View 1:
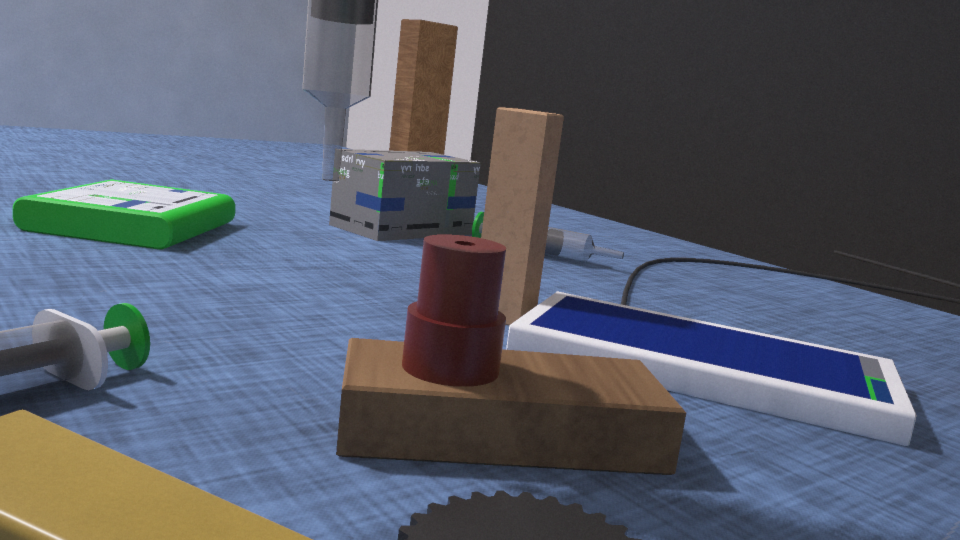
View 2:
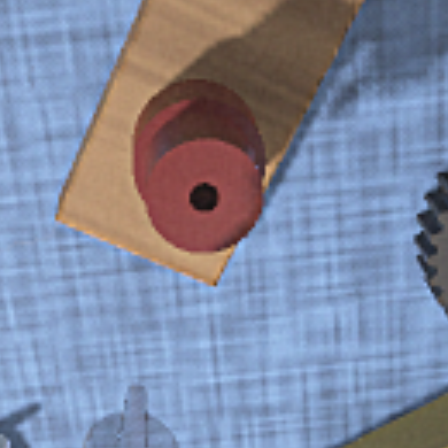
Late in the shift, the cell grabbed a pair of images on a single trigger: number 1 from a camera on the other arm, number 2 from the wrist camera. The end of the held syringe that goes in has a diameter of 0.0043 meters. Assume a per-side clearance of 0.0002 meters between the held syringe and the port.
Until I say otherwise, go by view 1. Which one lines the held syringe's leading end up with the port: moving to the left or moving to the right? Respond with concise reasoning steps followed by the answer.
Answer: Tip at [330, 180], port at [465, 243]
Gap along the axis ≈ 11.1 mm
Pushed straight in, it lands at [326, 231]
Its miss has a component of 139.3 px to the left
Scale that way ≈ 4.62 px/mm
Offset = 139.3 / 4.62 = 30.2 mm
Answer: Right
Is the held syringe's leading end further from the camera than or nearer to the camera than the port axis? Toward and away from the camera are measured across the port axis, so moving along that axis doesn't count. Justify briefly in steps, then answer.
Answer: View 1: tip at [330, 180], port at [465, 243]
View 2: tip at [136, 394], port at [204, 198]
Let g be the gap along the axis, d the offset away from view 1's camera, and s the offset to the right in view 1
s ≈ -30.1 mm
In view 1 it looks 9.9 mm out along the axis: 0.98 g + 0.19 d + 0.02 s = 9.9
In view 2 it looks -15.5 mm across the axis (right is positive): -0.81 d + 0.59 s = -15.5
Solving: g = 11.3 mm, d = -2.8 mm
Answer: Nearer
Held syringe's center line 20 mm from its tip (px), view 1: [337, 83]
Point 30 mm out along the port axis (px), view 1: [481, 106]
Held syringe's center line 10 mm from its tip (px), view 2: [133, 425]
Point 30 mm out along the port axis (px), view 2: [216, 273]
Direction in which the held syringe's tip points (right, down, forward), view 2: [0.02, -0.49, 0.87]
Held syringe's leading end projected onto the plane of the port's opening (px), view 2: [136, 361]
